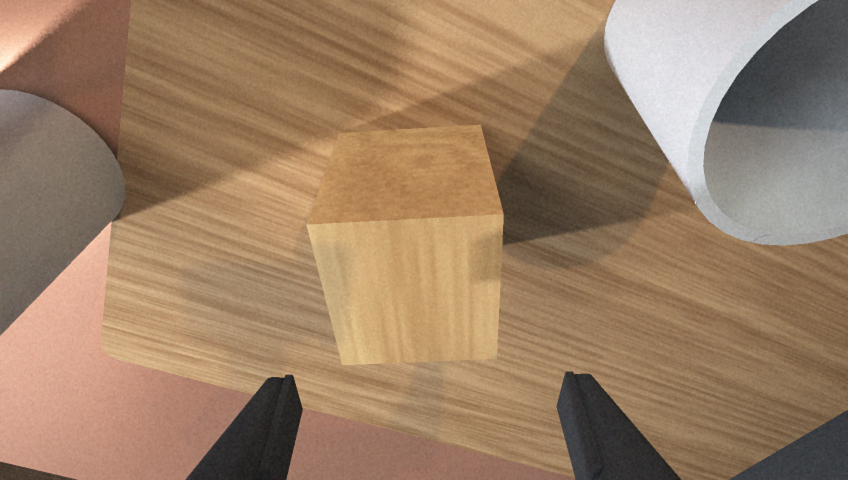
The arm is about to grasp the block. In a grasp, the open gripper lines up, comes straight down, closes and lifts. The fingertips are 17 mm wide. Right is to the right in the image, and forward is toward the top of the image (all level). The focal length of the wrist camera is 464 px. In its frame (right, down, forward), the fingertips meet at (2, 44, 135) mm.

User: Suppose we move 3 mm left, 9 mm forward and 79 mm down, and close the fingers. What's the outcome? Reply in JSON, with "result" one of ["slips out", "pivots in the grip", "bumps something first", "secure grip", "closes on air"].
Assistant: {"result": "secure grip"}

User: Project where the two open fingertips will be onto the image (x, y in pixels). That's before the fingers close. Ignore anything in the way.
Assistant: (328, 215) and (510, 213)
